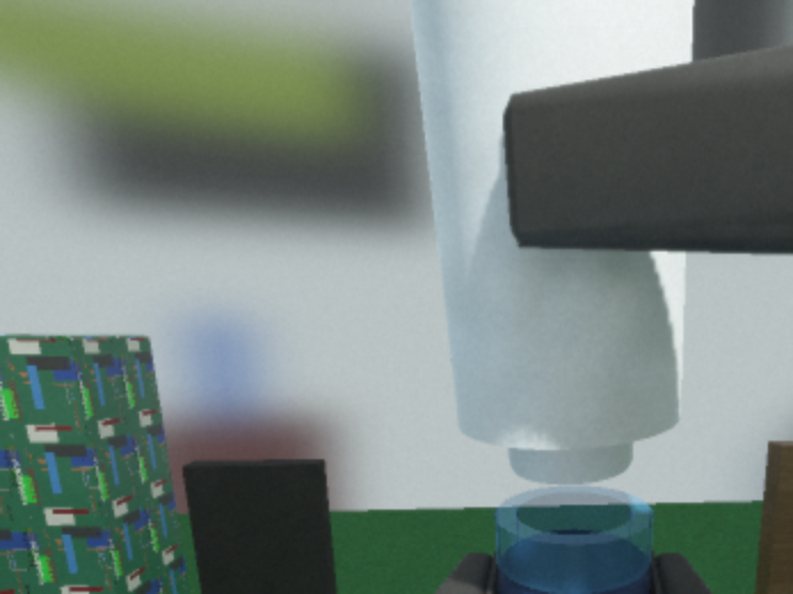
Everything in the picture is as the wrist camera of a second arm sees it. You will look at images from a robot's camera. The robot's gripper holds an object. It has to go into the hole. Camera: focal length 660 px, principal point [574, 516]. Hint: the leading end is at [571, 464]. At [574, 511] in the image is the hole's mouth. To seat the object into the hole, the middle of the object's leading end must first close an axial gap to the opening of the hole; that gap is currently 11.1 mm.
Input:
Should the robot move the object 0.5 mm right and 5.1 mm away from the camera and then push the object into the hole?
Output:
No. Tilt the object's rear end 2.2° right, pivoting on its leading end. Then make that move, and slide it straight in.
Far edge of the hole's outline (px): [573, 491]
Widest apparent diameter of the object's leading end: 116 px
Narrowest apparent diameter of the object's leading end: 37 px
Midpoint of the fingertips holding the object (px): [533, 188]
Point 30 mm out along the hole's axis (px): [574, 353]
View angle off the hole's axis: 68.1°
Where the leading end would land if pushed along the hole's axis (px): [571, 521]
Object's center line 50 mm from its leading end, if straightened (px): [570, 147]
